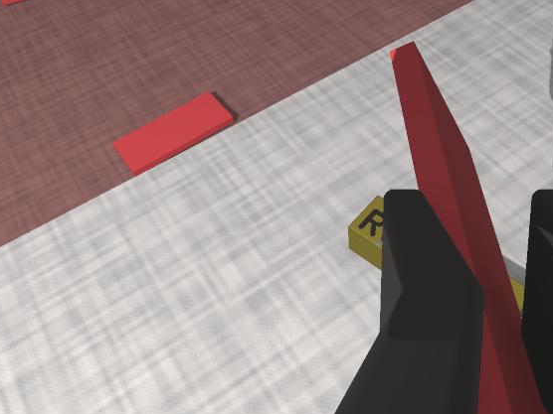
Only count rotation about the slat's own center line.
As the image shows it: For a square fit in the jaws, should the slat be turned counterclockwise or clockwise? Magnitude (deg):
Clockwise, 29 degrees

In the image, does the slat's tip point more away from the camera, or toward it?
Away

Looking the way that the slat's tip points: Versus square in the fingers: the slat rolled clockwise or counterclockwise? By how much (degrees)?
Counterclockwise, 29 degrees
